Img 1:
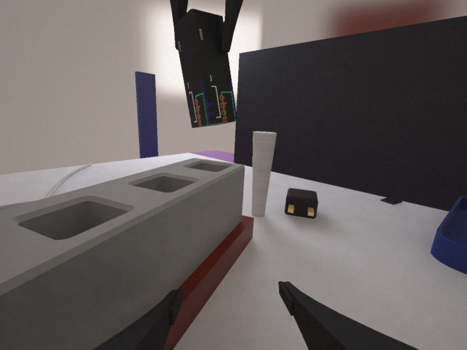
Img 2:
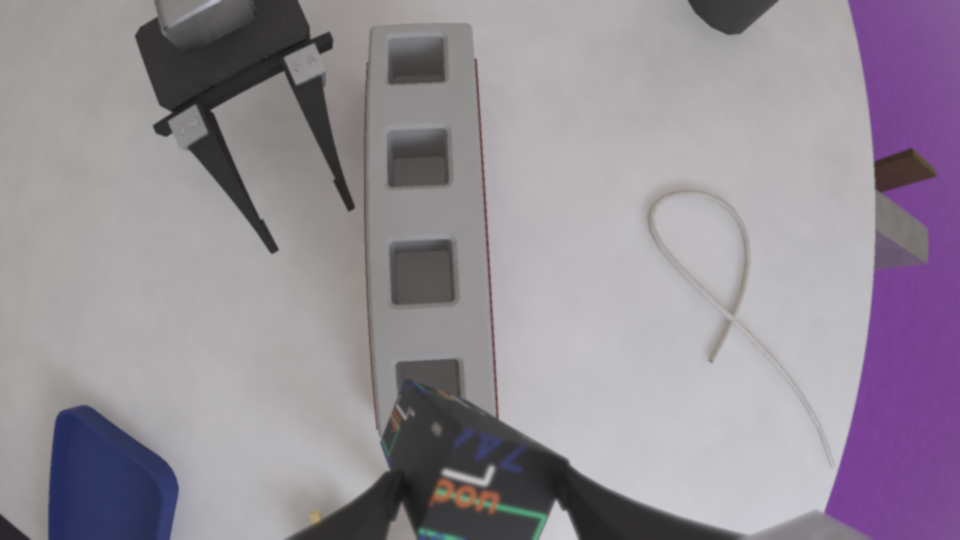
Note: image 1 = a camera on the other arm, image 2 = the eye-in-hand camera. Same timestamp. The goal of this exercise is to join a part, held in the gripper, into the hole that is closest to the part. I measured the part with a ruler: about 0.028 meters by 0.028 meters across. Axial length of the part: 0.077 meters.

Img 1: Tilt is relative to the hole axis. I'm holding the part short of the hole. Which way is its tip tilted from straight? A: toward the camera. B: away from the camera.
A

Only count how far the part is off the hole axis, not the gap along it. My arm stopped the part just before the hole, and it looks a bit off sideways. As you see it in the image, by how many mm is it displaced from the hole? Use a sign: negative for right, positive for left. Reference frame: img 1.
-4 mm

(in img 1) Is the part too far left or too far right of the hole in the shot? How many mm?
Right, 4 mm

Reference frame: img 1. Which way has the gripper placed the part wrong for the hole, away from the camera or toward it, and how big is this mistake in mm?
Away from the camera, 5 mm.

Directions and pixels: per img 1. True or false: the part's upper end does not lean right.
true

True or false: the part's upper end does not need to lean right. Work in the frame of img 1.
false
